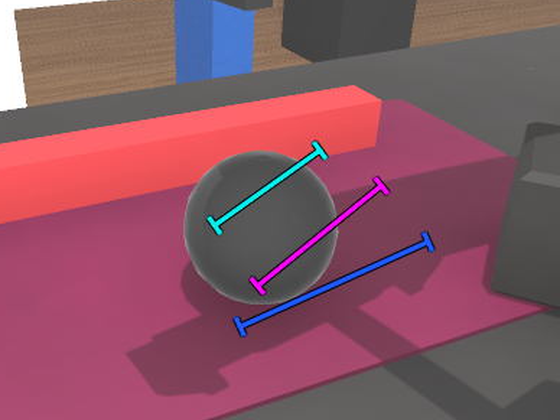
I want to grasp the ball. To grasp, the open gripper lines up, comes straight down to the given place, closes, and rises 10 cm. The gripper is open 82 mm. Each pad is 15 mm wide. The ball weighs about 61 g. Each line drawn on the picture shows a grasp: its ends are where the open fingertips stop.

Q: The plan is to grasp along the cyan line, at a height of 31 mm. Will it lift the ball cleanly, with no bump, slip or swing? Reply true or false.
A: false
